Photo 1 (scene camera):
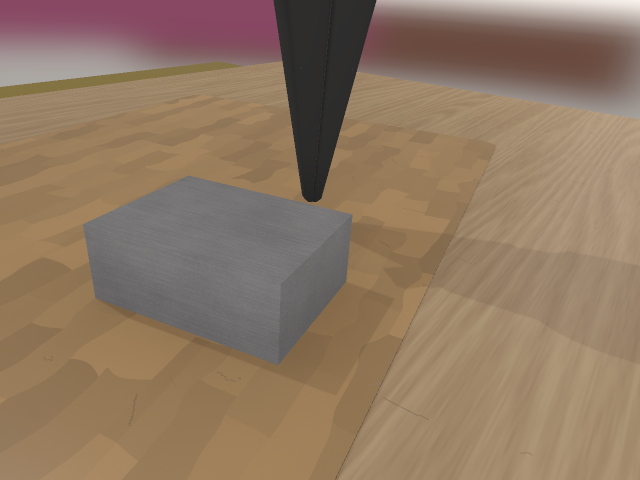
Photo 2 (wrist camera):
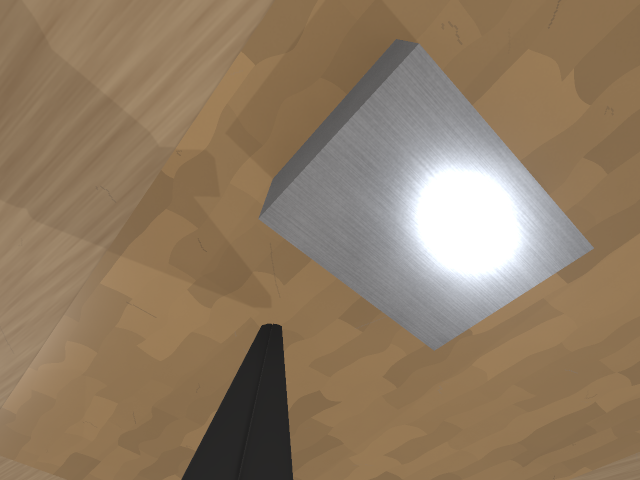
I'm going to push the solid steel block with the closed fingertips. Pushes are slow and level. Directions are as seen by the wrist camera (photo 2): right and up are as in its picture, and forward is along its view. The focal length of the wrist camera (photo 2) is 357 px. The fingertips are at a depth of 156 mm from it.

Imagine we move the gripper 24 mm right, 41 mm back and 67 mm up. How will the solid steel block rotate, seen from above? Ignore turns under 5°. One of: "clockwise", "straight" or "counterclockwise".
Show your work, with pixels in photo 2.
The push goes from [272, 328] to [331, 151].
In photo 2, it goes mostly up.
The center of mass is at [417, 210]. Projected to the push's height, it's at [414, 203].
The push's line passes left of the center of mass.
Pushing up, left of the center of mass, turns it clockwise.
Answer: clockwise

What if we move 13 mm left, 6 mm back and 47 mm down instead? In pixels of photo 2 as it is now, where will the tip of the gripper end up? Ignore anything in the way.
[239, 444]

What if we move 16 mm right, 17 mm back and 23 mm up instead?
[307, 281]

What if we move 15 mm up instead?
[272, 295]

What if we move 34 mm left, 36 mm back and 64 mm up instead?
[158, 164]

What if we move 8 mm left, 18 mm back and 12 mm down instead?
[244, 371]
